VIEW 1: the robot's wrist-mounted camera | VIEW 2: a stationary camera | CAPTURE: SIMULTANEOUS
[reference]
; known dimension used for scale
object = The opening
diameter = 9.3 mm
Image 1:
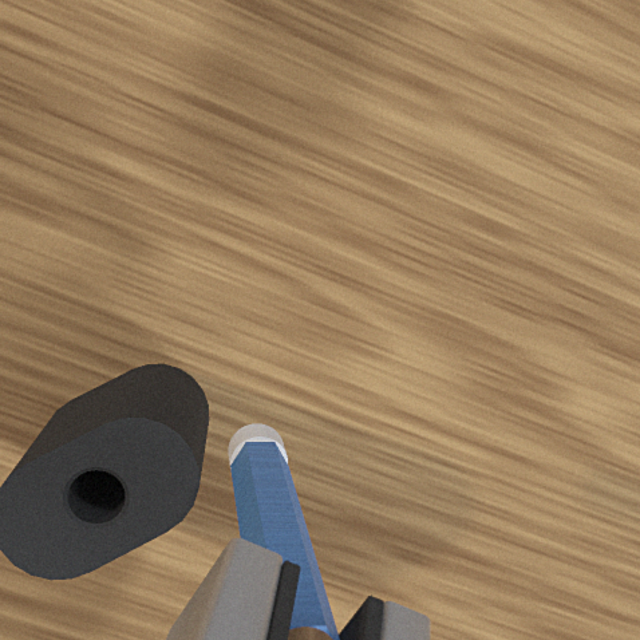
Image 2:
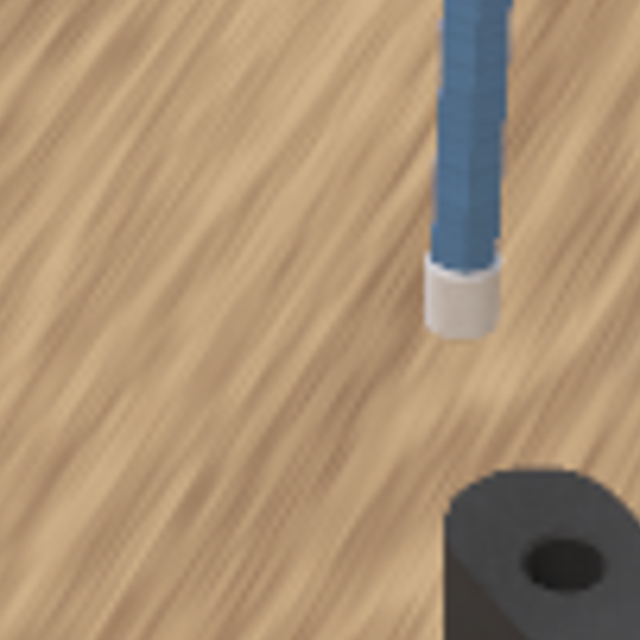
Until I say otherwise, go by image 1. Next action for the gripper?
Tilt the held pencil's back end 3° left and 2° toward the top of the picture, pivoting on its leading end. Move the held pencil 2.7 cm left and 1.0 cm toward the bottom of the picture. Then slide it straight in.
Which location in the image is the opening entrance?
(96, 498)
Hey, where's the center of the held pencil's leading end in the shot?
(255, 448)
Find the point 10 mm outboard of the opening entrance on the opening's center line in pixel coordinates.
(88, 514)
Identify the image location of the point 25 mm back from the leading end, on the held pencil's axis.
(265, 494)
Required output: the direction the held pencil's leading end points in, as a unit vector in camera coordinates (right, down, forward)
[-0.26, -0.19, 0.95]
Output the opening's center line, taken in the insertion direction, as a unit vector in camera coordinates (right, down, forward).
[-0.21, -0.16, 0.96]
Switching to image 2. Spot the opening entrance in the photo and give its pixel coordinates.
(566, 561)
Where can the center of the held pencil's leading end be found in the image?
(460, 325)
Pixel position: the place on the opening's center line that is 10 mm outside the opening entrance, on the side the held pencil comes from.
(567, 494)
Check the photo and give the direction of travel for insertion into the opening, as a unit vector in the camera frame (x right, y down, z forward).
[0.03, 0.78, 0.62]
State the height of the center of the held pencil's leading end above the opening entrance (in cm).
1.4
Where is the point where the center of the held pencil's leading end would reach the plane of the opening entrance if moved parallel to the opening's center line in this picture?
(459, 415)
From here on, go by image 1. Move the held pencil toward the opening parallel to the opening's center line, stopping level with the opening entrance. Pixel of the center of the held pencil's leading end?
(255, 430)
